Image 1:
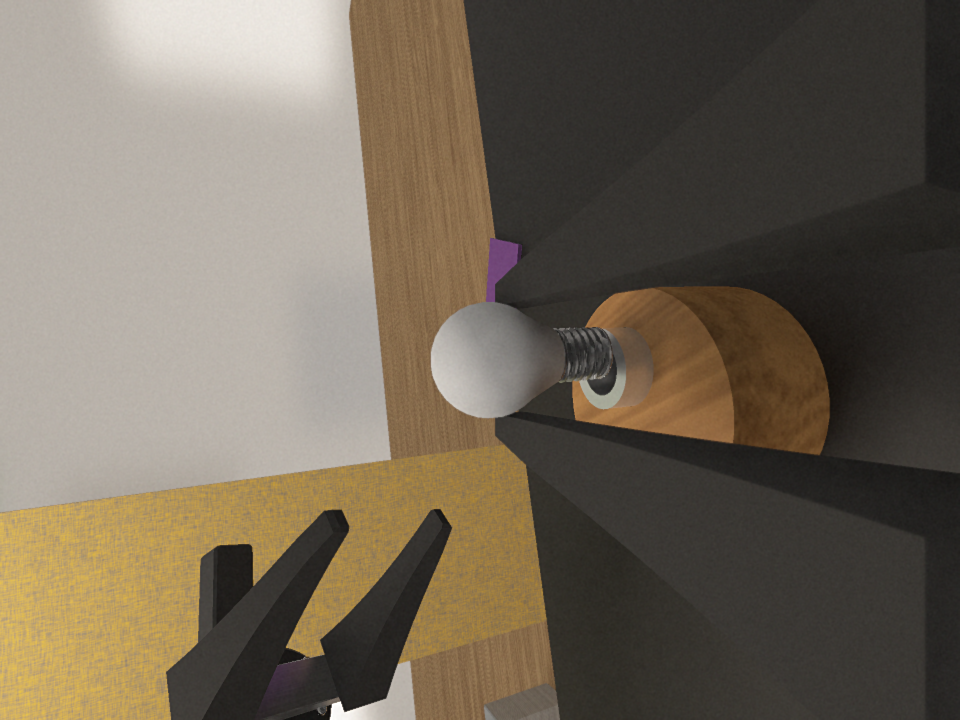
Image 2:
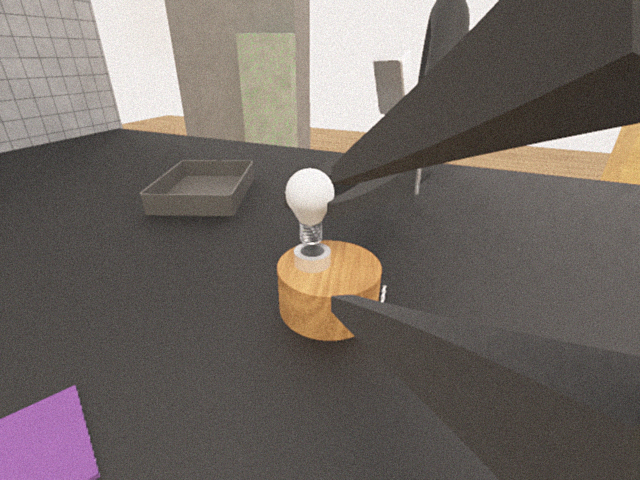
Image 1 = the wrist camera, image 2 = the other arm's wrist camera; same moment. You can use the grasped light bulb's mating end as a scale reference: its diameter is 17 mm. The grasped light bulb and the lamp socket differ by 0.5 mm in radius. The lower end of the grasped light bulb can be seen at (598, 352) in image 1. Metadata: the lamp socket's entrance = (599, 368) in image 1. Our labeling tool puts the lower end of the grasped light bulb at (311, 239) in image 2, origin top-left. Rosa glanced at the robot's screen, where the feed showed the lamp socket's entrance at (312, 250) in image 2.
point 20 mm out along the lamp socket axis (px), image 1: (547, 372)
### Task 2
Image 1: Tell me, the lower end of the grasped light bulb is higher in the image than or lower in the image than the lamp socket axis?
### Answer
higher
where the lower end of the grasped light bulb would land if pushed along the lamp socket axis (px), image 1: (611, 352)
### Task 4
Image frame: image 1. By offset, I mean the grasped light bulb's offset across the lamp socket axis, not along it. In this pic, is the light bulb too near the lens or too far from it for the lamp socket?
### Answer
Too near
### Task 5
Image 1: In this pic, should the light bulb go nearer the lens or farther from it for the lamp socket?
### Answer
Farther
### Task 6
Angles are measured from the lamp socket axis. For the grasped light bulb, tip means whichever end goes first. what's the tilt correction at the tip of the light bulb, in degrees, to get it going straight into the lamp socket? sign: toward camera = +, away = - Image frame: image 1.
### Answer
-2°
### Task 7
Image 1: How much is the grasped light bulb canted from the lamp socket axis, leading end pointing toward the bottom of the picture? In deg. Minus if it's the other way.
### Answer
0
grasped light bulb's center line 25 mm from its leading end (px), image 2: (310, 209)
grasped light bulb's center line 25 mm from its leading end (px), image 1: (527, 357)
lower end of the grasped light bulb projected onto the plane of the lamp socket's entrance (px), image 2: (311, 245)
